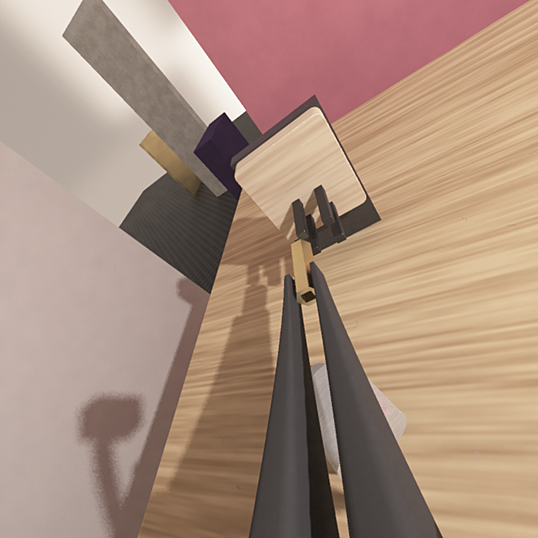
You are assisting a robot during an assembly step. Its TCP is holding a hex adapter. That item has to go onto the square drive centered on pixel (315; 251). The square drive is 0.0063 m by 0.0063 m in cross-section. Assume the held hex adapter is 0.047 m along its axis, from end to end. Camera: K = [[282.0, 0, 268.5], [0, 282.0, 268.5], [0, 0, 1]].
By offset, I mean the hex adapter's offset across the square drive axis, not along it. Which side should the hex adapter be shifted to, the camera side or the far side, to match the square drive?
The far side, 6.5 mm.
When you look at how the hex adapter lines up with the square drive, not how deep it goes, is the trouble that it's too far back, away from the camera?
No
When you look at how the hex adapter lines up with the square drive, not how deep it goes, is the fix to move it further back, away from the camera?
Yes
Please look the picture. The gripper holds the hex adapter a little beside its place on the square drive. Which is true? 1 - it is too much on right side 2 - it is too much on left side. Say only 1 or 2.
2
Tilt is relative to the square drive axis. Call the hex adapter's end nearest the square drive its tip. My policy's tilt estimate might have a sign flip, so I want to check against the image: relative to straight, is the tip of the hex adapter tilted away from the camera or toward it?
The tip is tilted away from the camera.
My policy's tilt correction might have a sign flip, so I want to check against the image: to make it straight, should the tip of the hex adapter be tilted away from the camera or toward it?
The tip should be tilted toward the camera.
